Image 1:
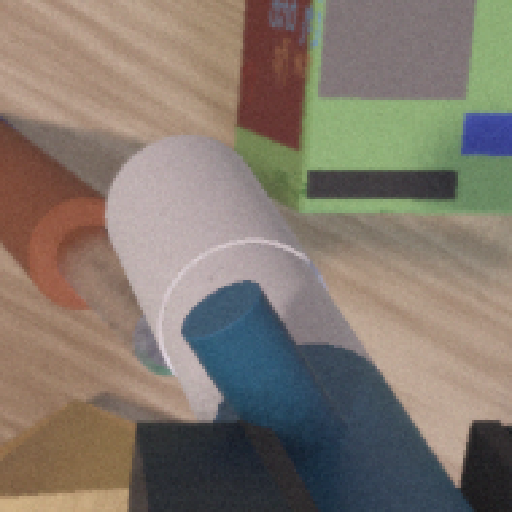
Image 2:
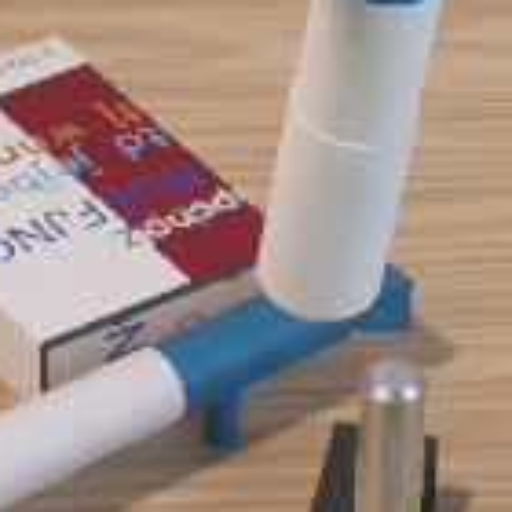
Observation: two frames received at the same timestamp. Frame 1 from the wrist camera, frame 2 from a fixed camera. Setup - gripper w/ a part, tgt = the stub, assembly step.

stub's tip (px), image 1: [173, 340]
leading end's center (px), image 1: [180, 207]
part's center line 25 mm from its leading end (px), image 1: [245, 324]
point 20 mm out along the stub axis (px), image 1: [224, 390]
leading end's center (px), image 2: [318, 276]
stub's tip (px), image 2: [394, 374]
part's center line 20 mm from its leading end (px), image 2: [348, 133]
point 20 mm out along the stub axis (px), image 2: [402, 207]
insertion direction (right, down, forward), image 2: [-0.03, 0.80, 0.61]
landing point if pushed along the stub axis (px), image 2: [316, 314]
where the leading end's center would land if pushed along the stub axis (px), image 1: [169, 200]
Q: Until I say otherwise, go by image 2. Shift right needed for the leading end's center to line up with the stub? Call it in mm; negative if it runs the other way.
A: 8
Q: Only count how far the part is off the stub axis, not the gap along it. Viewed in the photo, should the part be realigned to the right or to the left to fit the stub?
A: Right
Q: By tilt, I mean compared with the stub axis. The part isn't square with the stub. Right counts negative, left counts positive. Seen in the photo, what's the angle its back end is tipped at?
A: -7°
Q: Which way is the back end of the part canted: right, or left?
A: It's canted right.
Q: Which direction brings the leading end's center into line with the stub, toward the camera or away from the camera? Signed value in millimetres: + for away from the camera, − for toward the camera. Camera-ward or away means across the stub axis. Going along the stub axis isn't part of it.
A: -9
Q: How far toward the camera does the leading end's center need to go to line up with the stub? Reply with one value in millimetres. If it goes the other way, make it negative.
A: 9
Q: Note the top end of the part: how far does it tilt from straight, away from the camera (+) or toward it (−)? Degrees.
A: -9°
